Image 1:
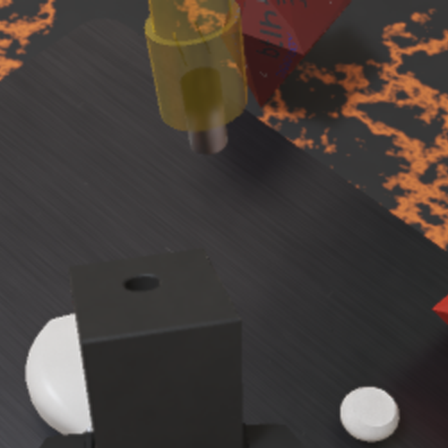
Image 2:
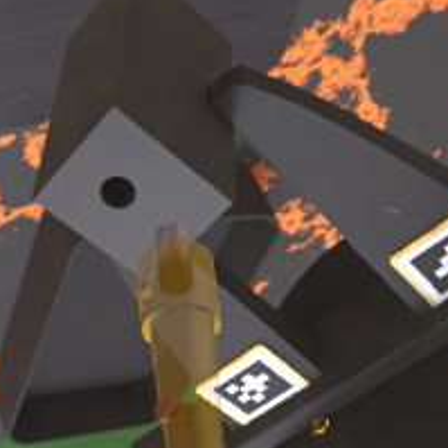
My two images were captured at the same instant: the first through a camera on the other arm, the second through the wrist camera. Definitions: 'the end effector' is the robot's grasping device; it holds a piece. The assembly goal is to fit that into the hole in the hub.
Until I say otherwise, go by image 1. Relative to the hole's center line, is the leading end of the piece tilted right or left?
Right
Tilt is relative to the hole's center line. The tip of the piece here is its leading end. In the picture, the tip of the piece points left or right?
right
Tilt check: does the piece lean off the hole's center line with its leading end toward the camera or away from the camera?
Away
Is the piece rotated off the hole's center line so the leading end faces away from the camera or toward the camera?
Away
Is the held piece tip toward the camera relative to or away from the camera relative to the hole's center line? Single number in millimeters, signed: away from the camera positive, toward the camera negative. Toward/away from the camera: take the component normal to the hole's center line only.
-2
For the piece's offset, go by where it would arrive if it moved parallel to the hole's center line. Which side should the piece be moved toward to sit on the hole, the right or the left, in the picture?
left
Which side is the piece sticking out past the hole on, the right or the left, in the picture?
right
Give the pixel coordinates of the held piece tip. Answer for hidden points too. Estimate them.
[209, 144]
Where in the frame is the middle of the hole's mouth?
[142, 282]
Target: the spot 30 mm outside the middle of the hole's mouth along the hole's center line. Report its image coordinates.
[118, 21]
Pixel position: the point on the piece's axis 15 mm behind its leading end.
[190, 10]
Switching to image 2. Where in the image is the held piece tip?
[171, 233]
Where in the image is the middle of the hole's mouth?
[117, 192]
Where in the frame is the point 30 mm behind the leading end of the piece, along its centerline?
[194, 444]
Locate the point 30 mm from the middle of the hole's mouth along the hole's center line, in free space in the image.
[101, 325]
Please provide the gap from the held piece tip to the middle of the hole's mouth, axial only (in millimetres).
17 mm
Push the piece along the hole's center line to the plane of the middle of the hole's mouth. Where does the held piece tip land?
[175, 163]
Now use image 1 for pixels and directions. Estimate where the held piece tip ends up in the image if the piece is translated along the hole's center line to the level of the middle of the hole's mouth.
[213, 283]
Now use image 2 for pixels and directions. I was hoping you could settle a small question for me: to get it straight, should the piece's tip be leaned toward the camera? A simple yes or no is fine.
No
